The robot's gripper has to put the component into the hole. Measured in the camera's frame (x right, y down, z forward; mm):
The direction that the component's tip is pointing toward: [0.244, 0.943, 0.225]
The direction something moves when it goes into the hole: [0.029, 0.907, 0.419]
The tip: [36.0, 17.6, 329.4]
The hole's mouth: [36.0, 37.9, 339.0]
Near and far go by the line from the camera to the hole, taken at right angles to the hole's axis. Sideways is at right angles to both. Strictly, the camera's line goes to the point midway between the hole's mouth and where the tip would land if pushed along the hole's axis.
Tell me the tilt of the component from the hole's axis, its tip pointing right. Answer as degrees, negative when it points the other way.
+14
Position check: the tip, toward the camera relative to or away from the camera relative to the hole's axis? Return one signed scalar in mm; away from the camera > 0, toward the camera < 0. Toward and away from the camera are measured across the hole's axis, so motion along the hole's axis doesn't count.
-0.2
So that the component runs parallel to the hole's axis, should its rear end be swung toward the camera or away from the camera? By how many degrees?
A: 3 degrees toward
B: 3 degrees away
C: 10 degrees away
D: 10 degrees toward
D
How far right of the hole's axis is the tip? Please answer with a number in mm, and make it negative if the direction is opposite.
+0.6
